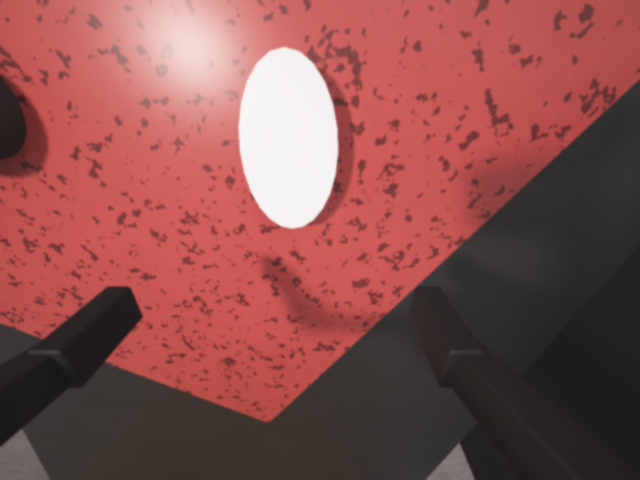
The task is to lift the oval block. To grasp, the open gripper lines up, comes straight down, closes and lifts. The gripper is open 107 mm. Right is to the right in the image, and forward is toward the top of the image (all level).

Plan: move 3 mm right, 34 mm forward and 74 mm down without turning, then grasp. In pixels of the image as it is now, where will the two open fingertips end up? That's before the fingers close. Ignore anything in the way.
(204, 172) and (385, 172)

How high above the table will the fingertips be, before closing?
6 mm

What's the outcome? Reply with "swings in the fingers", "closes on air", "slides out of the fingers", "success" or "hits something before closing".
success
